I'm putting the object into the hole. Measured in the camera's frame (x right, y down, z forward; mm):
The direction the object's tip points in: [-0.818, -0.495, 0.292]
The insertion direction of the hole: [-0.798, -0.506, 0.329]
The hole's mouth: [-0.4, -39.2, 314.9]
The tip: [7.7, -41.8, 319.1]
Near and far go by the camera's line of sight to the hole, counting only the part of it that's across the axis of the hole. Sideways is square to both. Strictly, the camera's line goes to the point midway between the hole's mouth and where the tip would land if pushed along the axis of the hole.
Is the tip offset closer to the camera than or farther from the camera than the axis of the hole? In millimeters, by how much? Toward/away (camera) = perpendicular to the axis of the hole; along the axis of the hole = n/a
6.6 mm farther

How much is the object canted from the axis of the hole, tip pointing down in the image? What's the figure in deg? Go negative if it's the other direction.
1

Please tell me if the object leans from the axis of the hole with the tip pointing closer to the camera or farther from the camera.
closer

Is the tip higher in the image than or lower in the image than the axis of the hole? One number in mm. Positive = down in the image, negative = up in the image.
-5.8
